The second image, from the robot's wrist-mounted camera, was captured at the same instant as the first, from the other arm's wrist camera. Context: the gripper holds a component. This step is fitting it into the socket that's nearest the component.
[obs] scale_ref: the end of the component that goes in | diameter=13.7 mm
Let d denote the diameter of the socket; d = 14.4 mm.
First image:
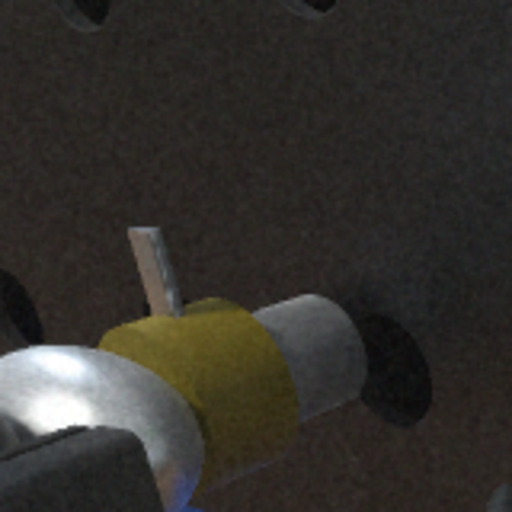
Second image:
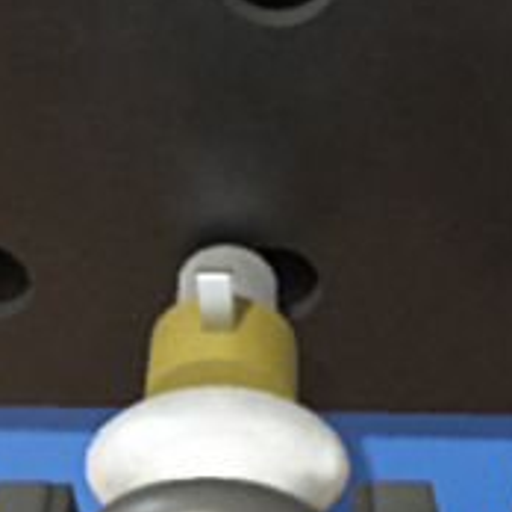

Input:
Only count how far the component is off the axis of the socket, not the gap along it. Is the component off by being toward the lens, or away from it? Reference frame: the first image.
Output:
Away from the lens, 5 mm.

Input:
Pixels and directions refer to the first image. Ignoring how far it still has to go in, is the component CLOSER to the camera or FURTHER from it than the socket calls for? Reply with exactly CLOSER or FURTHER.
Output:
FURTHER

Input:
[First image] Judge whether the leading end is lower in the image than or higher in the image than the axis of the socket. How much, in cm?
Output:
higher, 0.5 cm

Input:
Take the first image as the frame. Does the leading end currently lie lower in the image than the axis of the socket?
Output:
no

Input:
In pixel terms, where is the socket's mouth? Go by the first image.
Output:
(387, 371)

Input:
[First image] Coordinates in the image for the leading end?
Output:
(329, 347)

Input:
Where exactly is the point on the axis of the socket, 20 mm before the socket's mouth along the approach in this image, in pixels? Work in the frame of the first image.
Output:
(256, 427)

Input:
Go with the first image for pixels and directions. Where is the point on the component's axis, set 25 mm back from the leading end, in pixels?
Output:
(151, 415)

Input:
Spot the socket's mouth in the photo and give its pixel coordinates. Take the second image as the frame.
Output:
(271, 286)

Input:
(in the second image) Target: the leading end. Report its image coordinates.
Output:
(227, 282)

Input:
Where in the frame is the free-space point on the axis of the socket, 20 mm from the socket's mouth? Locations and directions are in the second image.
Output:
(270, 387)

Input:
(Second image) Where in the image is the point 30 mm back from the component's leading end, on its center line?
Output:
(219, 443)

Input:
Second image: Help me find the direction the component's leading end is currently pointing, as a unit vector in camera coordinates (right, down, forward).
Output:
[0.00, -0.80, 0.60]

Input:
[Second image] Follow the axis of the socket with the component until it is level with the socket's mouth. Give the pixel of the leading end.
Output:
(228, 268)

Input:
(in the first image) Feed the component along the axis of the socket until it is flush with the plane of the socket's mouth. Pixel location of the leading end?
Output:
(347, 340)

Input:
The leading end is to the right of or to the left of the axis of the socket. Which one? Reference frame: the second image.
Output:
left

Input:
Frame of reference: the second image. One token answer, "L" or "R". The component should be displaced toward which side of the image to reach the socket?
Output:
R

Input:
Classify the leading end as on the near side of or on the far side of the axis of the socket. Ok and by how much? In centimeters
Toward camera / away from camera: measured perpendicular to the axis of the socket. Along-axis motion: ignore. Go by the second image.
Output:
near side, 0.3 cm
